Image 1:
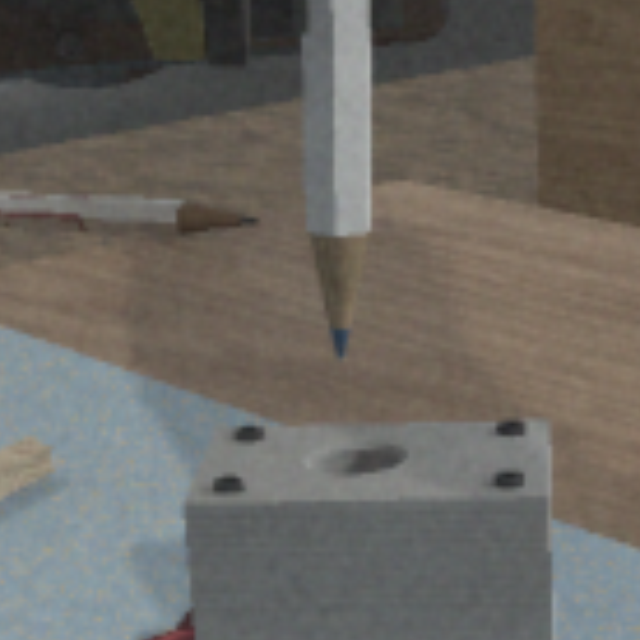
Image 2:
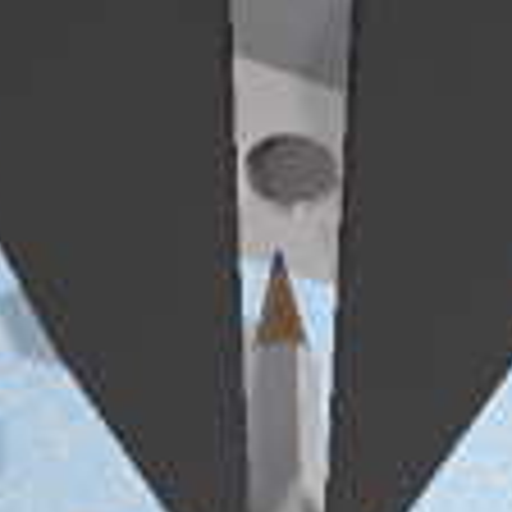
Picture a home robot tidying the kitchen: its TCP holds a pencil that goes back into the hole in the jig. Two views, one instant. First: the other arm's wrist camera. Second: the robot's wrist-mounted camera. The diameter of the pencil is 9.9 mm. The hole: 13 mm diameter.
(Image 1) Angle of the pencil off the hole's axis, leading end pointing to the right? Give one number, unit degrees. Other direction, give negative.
-2.4

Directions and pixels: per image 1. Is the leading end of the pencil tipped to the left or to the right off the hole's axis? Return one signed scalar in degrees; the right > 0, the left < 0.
-2.4

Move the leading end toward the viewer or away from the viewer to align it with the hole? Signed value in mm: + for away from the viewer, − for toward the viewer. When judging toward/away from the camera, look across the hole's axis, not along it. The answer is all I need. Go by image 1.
-0.5
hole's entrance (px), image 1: [355, 457]
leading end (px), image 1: [340, 358]
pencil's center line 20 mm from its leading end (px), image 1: [338, 214]
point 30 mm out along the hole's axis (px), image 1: [344, 247]
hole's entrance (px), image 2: [287, 175]
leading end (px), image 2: [277, 252]
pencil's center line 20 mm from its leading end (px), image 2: [282, 375]
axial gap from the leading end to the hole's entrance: 14.5 mm
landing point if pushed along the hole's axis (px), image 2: [278, 170]
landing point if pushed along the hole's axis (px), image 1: [345, 457]
